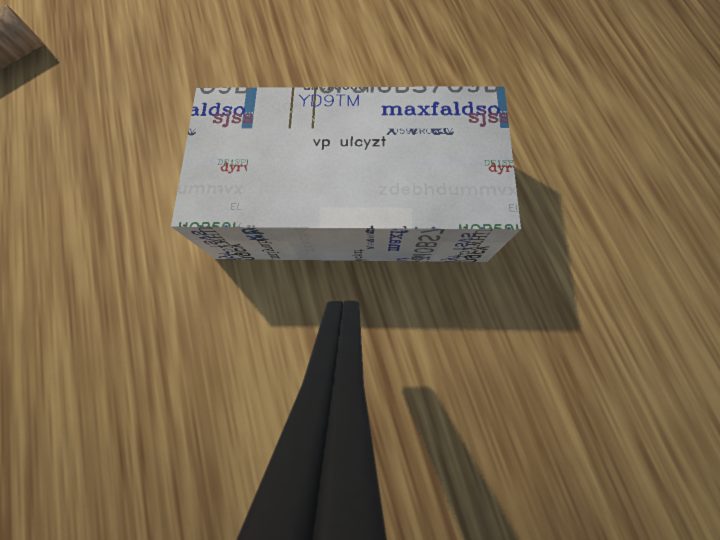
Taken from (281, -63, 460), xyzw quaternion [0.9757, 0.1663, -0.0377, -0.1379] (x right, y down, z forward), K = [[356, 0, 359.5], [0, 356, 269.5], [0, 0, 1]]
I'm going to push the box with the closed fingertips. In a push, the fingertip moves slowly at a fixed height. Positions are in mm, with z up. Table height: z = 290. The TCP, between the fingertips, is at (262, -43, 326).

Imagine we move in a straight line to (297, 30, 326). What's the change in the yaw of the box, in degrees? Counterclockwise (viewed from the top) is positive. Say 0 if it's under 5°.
19
